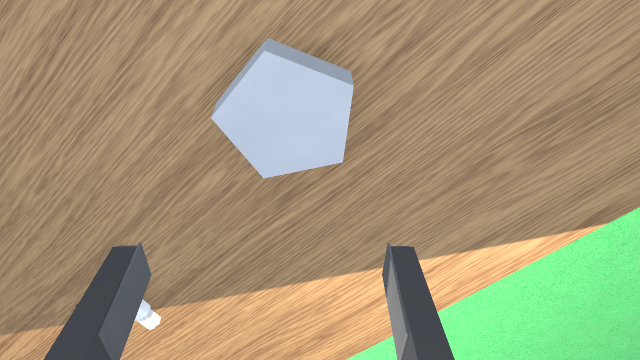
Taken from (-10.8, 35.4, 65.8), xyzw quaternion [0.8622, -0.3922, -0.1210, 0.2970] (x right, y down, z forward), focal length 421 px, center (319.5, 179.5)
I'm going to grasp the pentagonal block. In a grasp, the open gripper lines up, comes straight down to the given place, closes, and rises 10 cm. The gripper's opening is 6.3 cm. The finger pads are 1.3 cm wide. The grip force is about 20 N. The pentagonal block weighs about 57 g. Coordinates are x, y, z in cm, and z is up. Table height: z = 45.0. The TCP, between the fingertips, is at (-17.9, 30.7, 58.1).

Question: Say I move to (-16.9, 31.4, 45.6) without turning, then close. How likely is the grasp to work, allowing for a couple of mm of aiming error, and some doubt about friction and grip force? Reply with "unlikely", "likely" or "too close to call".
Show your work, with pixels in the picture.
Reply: Open fingertips: (222, 44) and (352, 46)
Their height above the table: 0.6 cm
Way in: clear.
The fingers overlap it by 1.2 cm from their tips.
They meet a corner or a slope.
That's too steep for friction to hold.
Answer: unlikely

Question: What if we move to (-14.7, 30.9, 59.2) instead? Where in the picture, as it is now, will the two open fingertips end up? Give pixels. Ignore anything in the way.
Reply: (198, 212) and (498, 214)

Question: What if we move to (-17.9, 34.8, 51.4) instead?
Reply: (97, 62) and (278, 65)

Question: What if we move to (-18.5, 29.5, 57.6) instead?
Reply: (181, 275) and (396, 274)
